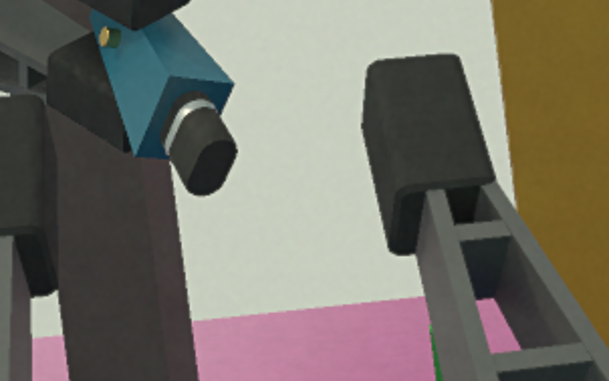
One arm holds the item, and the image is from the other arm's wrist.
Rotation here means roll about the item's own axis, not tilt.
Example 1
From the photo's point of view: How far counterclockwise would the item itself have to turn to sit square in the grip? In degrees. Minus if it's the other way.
16.9

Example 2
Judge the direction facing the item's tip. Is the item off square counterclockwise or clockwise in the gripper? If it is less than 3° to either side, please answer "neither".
Clockwise

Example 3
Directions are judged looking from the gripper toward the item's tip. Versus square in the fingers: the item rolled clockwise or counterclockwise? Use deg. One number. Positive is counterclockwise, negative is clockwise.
16.9
